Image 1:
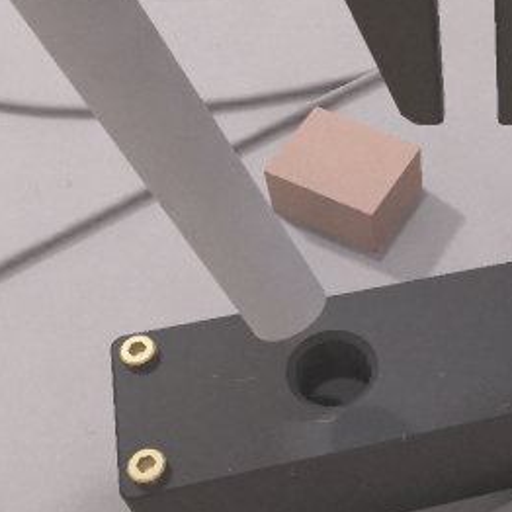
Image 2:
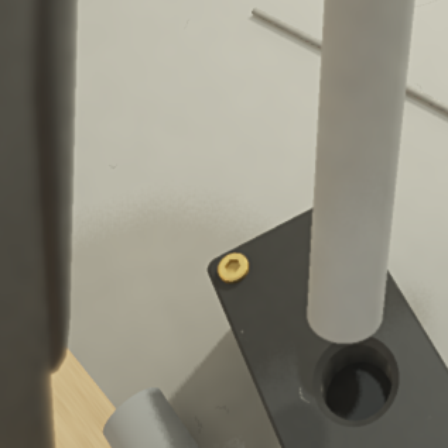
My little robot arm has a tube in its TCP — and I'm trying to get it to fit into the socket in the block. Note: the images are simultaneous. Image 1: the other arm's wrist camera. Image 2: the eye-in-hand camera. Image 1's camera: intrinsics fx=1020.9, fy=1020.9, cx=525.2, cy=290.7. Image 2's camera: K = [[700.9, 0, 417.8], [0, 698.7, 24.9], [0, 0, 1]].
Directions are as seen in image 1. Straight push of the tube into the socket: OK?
No. Swing the tube's tail end 17 degrees right and 19 degrees to the near side, pivoting on its lower end. Move the tube 5 mm right and 2 mm to the near side. Then slide it straight in.
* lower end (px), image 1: [289, 310]
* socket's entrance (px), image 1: [332, 368]
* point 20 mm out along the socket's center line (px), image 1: [321, 312]
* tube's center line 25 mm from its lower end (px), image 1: [217, 206]
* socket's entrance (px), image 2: [356, 378]
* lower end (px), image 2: [345, 313]
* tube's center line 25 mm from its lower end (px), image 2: [353, 205]
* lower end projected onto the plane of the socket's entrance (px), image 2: [352, 350]
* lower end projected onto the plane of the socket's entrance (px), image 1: [302, 366]
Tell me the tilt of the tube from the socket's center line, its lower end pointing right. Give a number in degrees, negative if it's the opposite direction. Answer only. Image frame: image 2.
-12
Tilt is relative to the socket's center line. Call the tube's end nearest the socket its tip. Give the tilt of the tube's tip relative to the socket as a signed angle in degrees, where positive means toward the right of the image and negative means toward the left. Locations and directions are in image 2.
-12°
